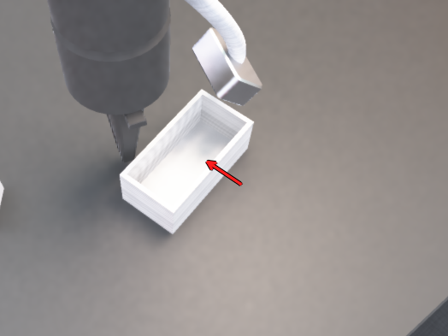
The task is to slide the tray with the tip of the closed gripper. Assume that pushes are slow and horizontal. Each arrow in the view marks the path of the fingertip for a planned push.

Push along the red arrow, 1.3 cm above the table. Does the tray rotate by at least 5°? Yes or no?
Yes
